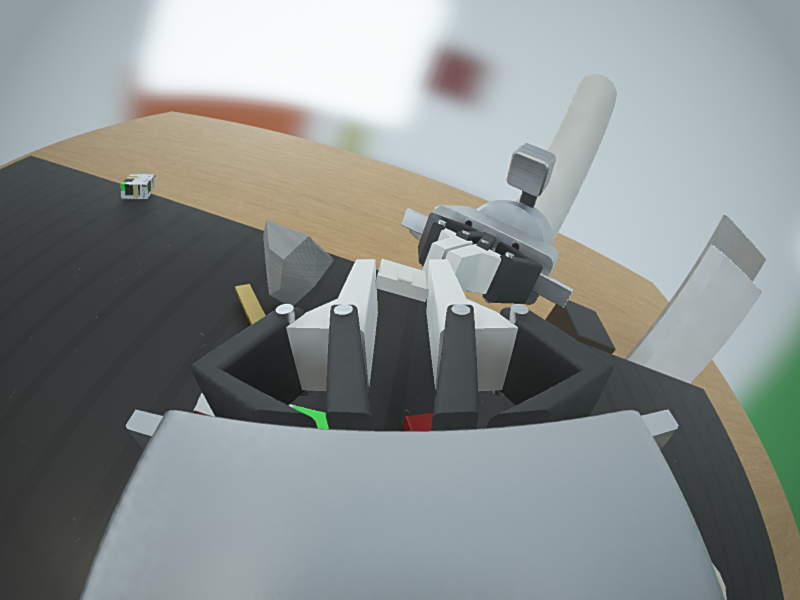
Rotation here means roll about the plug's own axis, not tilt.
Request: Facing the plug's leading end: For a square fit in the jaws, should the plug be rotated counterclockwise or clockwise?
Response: Clockwise
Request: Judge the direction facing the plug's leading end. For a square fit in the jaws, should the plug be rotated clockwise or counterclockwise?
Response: Clockwise
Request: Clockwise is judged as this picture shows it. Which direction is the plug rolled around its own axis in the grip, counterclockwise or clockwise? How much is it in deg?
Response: 18° clockwise
